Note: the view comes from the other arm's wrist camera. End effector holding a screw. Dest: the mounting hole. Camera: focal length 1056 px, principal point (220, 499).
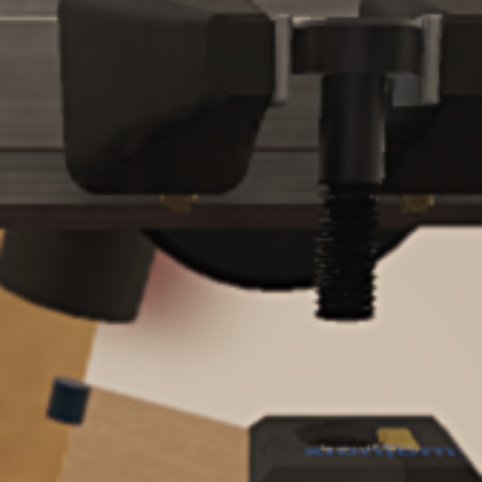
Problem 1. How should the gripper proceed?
It's lined up and straight, so slide it straight in.
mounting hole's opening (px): (339, 434)
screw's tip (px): (344, 317)
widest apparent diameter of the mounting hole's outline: 72 px
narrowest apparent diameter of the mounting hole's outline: 19 px
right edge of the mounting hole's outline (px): (375, 435)
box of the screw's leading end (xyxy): [313, 312, 375, 322]
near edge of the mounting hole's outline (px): (339, 444)
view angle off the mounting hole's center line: 74°
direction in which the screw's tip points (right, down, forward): [0.00, 0.94, 0.33]
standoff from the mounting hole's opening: 11.4 mm
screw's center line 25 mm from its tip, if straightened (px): (355, 26)
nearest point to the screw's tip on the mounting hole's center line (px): (344, 317)
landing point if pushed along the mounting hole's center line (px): (339, 434)
